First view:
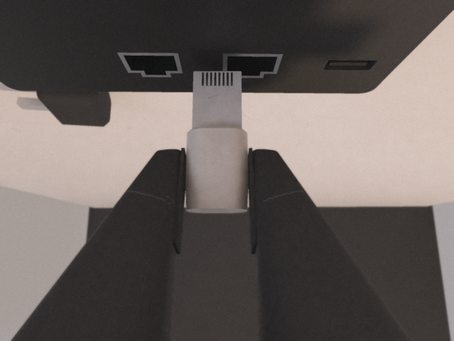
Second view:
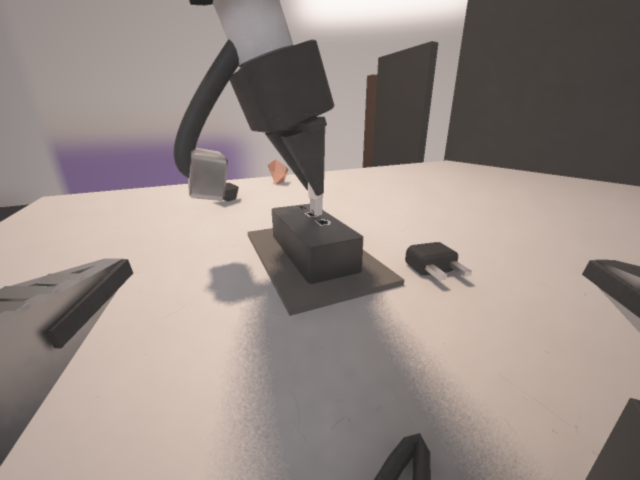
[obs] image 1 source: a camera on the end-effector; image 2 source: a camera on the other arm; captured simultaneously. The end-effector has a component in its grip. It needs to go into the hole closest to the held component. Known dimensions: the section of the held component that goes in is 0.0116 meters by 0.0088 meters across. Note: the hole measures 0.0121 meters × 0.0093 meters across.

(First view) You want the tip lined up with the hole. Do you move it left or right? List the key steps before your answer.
Tip at [217, 77], hole at [251, 64]
Gap along the axis ≈ 3.3 mm
Pushed straight in, it lands at [217, 65]
Its miss has a component of 33.4 px left
Scale that way ≈ 3.95 px/mm
Offset = 33.4 / 3.95 = 8.5 mm
Answer: right
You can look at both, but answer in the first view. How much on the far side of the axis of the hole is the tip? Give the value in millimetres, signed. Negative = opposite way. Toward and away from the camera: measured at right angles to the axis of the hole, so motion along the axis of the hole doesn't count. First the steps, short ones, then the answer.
The first view: tip at [217, 77], hole at [251, 64]
The second view: tip at [315, 213], hole at [311, 214]
Let g be the gap along the axis, d the offset away from the first view's camera, and s the offset to the right in the first view
s ≈ -8.5 mm
In the first view it looks 2.8 mm out along the axis: 0.86 g + 0.51 d + 0.03 s = 2.8
In the second view it looks 3.8 mm across the axis (right is positive): 0.91 d - 0.41 s = 3.8
Solving: g = 3.3 mm, d = 0.3 mm
Answer: 0.3
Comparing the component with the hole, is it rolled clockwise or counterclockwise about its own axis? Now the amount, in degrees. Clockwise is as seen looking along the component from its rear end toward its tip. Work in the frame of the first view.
counterclockwise, 1 deg
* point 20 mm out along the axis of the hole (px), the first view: [252, 140]
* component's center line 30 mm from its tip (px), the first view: [216, 195]
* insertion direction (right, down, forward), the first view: [0.00, -0.98, 0.22]
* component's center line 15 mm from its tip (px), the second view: [315, 197]
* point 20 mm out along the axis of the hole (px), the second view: [311, 194]
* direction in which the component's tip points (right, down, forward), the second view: [0.01, 0.93, 0.36]
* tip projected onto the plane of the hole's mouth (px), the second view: [315, 216]
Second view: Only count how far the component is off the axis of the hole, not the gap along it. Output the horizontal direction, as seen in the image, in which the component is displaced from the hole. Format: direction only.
right
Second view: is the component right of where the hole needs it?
yes
